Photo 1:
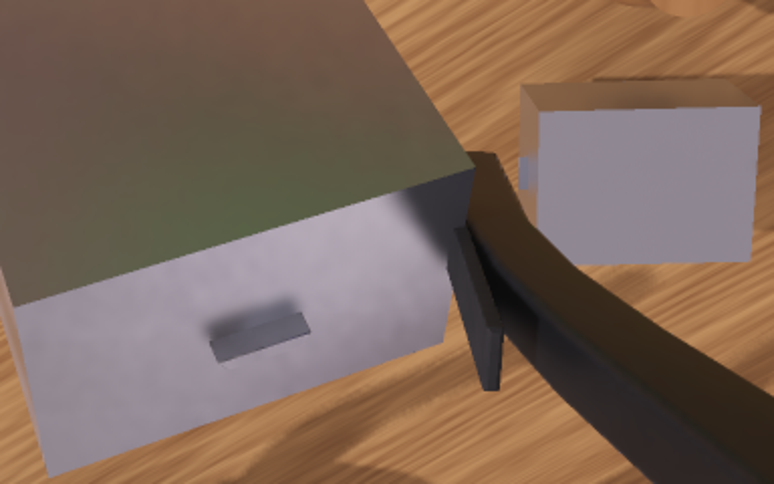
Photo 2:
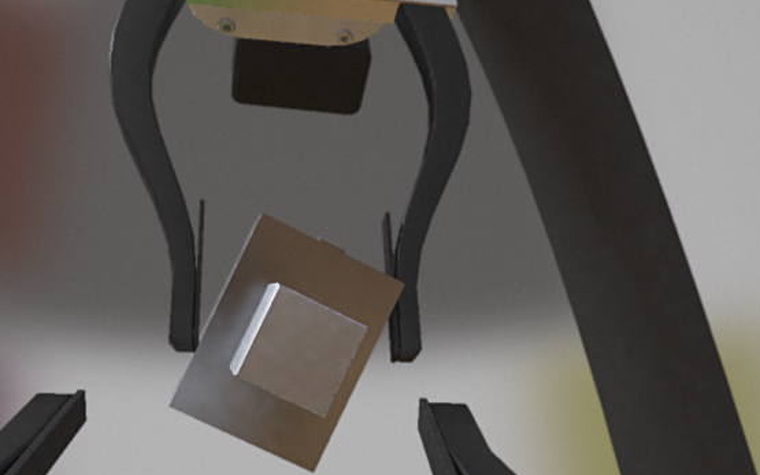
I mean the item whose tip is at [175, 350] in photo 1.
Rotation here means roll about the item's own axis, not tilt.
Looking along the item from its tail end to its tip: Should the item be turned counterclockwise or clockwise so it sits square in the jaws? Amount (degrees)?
clockwise, 23°

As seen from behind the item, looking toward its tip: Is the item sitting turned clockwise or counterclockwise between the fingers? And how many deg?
counterclockwise, 23°

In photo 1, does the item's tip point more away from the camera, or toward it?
away

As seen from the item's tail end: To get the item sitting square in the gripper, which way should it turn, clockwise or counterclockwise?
clockwise

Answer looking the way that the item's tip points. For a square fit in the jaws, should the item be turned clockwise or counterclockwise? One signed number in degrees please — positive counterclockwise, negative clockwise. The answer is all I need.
-23
